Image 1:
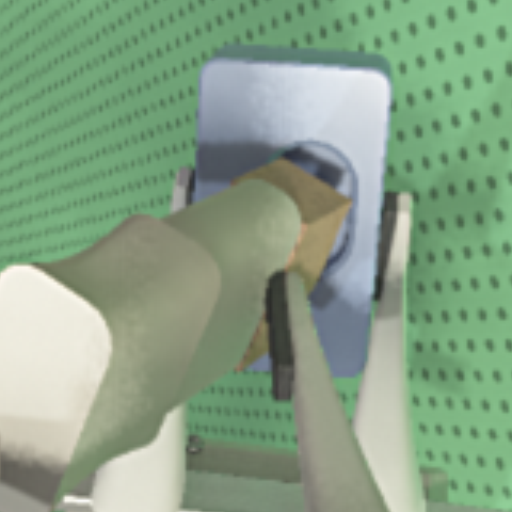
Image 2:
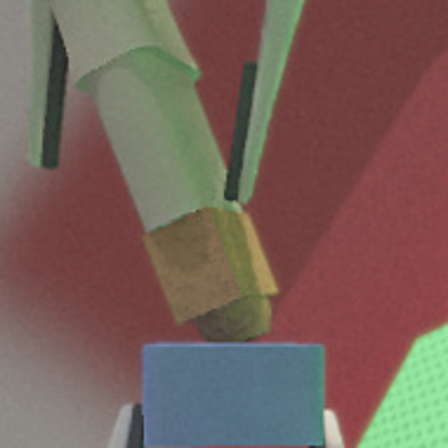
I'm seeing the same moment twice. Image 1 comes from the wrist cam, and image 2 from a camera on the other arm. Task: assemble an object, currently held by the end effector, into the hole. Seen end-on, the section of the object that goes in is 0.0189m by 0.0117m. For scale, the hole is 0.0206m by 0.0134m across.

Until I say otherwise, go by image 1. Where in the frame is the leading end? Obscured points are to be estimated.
(303, 240)

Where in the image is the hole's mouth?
(306, 212)

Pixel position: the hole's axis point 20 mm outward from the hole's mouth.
(297, 249)

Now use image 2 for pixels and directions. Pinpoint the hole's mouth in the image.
(243, 354)

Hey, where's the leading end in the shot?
(244, 341)

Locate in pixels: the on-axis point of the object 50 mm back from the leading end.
(137, 70)

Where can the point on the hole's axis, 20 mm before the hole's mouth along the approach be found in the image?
(242, 243)

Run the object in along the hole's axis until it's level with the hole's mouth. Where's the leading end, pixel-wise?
(244, 353)

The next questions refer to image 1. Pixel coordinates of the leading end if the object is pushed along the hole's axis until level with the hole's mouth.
(304, 236)

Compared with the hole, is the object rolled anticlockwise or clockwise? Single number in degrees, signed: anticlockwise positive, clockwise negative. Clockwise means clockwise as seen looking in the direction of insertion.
-21

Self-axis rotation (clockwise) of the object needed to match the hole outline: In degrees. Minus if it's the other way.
-21

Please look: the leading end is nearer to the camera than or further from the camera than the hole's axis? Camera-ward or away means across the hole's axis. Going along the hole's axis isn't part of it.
Further

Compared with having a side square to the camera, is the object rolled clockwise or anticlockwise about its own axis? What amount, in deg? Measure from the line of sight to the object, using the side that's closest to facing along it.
Anticlockwise, 32°

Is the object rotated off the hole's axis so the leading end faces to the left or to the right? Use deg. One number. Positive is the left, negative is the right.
-21

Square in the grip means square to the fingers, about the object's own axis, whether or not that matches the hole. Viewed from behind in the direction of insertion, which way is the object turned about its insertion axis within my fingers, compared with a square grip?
Clockwise

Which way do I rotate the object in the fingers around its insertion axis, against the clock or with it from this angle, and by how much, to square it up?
Against the clock, 21°

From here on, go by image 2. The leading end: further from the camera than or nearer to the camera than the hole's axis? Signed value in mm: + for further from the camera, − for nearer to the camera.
-3.9

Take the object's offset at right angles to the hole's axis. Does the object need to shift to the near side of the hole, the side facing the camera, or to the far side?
far
